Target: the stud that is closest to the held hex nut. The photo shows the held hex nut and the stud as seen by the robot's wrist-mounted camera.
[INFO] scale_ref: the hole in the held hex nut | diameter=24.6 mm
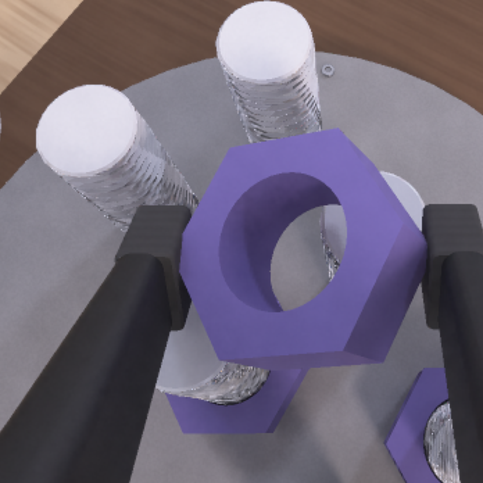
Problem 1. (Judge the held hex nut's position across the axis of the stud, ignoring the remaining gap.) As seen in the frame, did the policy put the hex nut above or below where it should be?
Below

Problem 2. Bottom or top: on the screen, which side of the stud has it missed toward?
bottom

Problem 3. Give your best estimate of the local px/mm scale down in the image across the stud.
4.5

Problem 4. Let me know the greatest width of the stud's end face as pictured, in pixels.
101 px

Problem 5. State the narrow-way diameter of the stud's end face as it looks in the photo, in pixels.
97 px

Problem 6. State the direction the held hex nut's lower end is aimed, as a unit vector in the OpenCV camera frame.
[0.36, 0.39, 0.85]

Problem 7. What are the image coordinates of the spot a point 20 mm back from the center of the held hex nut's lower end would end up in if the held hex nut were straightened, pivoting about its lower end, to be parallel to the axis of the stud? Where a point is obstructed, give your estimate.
(321, 239)

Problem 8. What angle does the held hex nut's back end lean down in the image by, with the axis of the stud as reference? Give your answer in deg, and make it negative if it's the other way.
-1

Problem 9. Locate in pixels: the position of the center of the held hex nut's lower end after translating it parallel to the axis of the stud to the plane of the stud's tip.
(327, 273)

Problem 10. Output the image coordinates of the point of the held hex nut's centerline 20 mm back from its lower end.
(281, 240)

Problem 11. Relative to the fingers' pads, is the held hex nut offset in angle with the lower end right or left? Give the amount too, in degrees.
right, 21°

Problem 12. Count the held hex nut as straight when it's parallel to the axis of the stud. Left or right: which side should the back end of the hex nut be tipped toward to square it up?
Right

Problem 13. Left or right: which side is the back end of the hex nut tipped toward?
Left
